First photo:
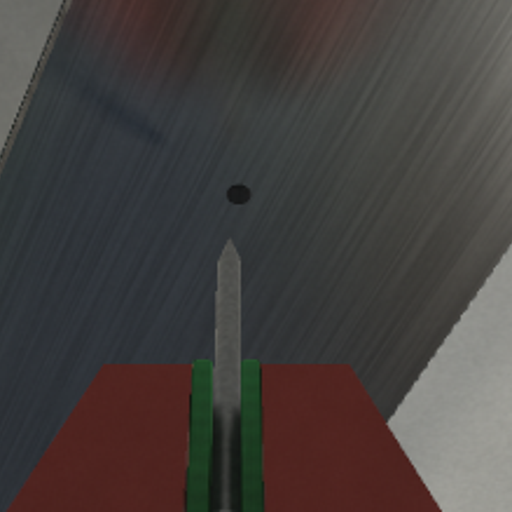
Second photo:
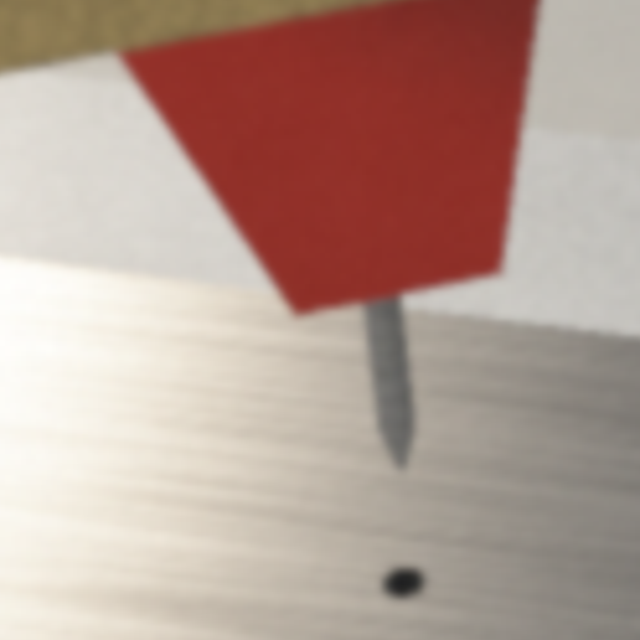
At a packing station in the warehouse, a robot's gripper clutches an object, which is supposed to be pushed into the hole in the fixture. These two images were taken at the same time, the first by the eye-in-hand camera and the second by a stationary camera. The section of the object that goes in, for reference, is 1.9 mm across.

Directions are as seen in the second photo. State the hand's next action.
Move the object 1 mm left and 1 mm towards the camera. Then guide it straight in.
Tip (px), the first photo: (229, 240)
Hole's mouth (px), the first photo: (238, 194)
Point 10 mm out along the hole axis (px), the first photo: (238, 274)
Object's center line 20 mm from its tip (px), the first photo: (226, 451)
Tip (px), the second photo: (401, 470)
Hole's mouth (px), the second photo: (403, 582)
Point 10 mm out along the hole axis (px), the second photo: (385, 429)
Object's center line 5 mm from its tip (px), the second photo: (392, 392)
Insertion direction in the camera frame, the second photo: [-0.01, 0.82, 0.58]
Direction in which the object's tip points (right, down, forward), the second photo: [-0.01, 0.82, 0.58]
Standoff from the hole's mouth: 7 mm
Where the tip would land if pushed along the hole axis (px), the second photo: (413, 570)
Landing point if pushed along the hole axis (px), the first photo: (230, 189)
